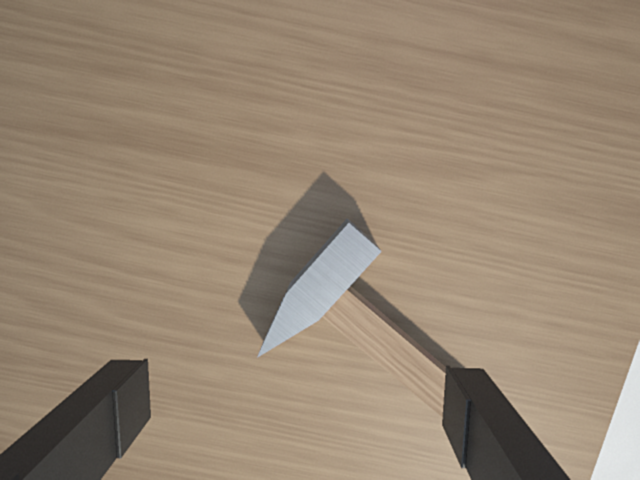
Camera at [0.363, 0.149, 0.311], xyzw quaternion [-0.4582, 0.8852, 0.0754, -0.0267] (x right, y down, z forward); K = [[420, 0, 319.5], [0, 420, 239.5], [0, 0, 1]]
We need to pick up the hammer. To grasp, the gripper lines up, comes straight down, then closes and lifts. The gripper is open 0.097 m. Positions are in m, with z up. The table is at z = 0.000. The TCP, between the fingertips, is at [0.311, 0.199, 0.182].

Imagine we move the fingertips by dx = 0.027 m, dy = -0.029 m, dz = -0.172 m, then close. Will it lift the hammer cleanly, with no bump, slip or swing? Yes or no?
No
